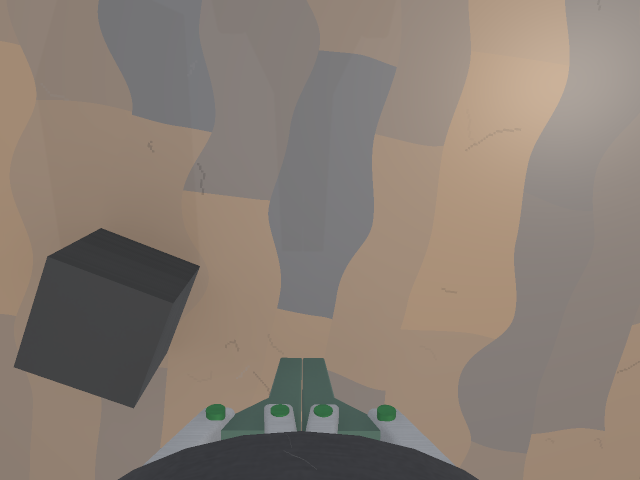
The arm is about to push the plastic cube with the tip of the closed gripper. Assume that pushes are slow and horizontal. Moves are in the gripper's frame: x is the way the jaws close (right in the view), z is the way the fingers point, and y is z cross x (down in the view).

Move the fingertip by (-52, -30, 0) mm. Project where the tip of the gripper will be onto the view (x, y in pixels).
(123, 292)

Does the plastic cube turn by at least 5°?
Yes.

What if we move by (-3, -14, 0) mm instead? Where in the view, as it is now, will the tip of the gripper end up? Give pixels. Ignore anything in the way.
(291, 343)

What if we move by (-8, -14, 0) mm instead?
(277, 345)
